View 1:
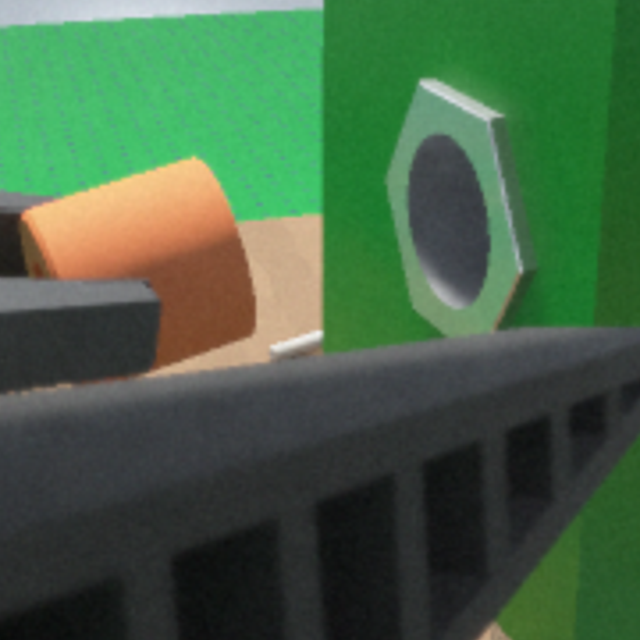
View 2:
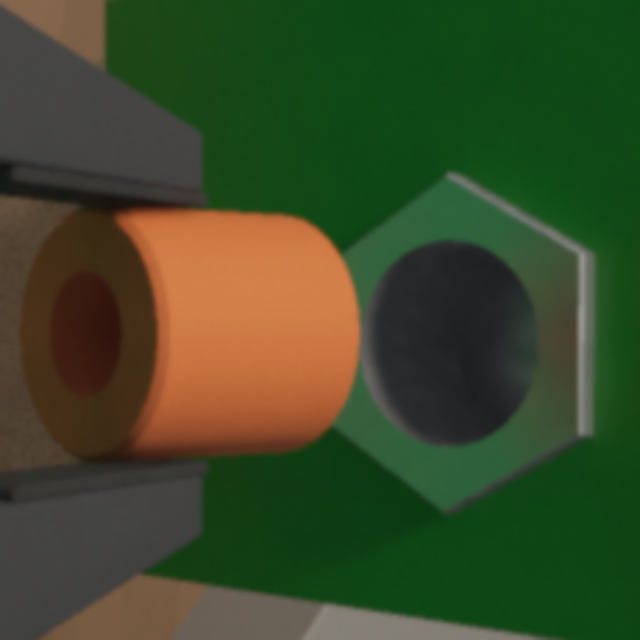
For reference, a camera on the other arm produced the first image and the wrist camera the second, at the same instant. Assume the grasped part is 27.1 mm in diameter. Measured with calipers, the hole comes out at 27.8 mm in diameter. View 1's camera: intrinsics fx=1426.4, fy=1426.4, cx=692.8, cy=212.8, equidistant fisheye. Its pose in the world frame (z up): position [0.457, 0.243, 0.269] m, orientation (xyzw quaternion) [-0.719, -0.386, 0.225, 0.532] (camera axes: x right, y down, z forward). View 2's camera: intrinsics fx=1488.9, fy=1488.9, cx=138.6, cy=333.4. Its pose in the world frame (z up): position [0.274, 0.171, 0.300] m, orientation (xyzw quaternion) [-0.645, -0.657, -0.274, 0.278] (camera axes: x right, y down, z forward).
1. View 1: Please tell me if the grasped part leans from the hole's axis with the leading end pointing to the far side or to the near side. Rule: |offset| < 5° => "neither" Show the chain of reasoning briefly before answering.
Leading end at (218, 248)
10 mm back along its center line: (155, 269)
If it were straight, that would be at (154, 258)
The difference has a component of 0.8 px to the far side
At about 1.73 px/mm, that's 0.8 / 1.73 = 0.5 mm
Its tail end leans asin(0.5 / 10) = 3° that way, so its leading end points to the near side
Answer: neither
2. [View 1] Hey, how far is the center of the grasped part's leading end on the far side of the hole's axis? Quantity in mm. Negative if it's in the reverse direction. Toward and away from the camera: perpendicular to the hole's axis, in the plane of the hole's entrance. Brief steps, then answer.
View 1: leading end at (218, 248), hole at (446, 221)
View 2: leading end at (274, 333), hole at (445, 343)
Let g be the gap along the axis, d the offset away from view 1's camera, and s the offset downward in view 1
s ≈ -1.2 mm
In view 1 it looks 33.6 mm out along the axis: 0.9 g + 0.45 d = 33.6
In view 2 it looks -0.6 mm across the axis (down is positive): -0.92 d + 0.4 s = -0.6
Solving: g = 37.3 mm, d = 0.1 mm
Answer: 0.1
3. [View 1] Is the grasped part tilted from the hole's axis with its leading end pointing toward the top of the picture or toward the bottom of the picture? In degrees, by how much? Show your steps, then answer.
Leading end at (218, 248)
10 mm back along its center line: (155, 269)
If it were straight, that would be at (154, 258)
The difference has a component of 10.9 px toward the bottom of the picture
At about 7.03 px/mm, that's 10.9 / 7.03 = 1.6 mm
Its tail end leans asin(1.6 / 10) = 9° that way, so its leading end points toward the top of the picture
Answer: Up, 9°
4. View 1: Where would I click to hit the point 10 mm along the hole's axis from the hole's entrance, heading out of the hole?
(389, 230)
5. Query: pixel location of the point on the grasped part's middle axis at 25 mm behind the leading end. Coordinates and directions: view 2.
(96, 333)
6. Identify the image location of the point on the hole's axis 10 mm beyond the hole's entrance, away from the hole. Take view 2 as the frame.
(402, 342)
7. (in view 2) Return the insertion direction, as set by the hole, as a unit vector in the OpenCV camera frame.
[0.70, 0.02, 0.72]
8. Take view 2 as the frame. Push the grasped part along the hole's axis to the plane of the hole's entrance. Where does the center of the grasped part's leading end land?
(452, 338)
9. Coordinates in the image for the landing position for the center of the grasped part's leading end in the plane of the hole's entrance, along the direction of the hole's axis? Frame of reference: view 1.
(444, 213)
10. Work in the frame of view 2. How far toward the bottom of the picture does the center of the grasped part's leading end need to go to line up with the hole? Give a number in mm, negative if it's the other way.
0.6
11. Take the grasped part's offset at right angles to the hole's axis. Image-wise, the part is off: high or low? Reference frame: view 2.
High
